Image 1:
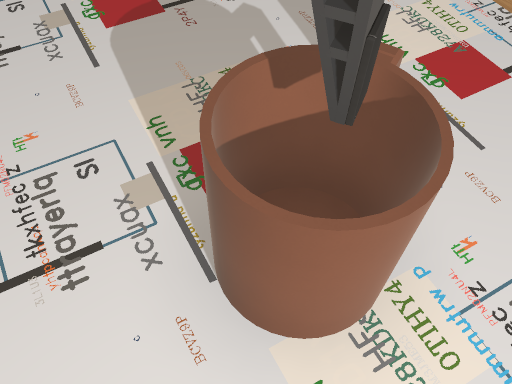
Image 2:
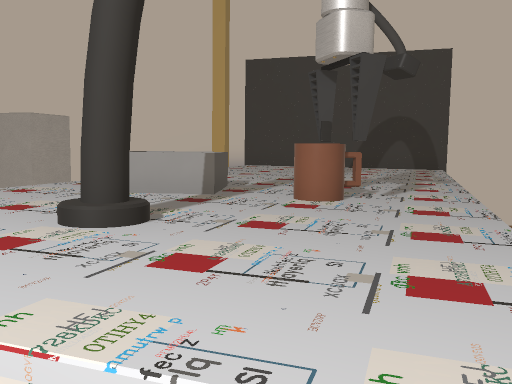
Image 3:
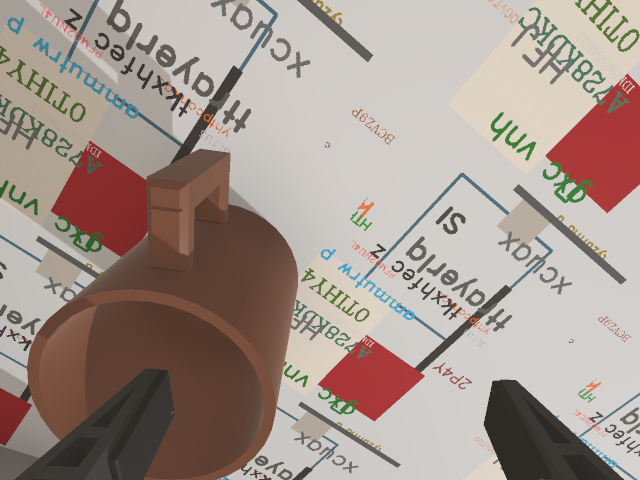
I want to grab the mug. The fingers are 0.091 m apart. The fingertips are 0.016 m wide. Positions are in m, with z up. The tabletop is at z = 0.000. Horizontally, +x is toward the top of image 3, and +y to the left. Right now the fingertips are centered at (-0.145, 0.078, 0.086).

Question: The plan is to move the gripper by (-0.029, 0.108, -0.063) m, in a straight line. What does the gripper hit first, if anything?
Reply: The mug

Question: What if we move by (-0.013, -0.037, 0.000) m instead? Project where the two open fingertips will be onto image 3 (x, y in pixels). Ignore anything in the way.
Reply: (297, 428) and (606, 439)

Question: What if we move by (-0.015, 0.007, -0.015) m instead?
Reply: (172, 395) and (442, 404)

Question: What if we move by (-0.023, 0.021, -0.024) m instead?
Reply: (148, 394) and (397, 402)

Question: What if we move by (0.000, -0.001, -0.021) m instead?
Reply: (197, 348) and (468, 356)

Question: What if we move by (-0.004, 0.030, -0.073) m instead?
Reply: (167, 285) and (364, 290)

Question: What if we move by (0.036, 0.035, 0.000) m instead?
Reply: (20, 278) and (369, 287)
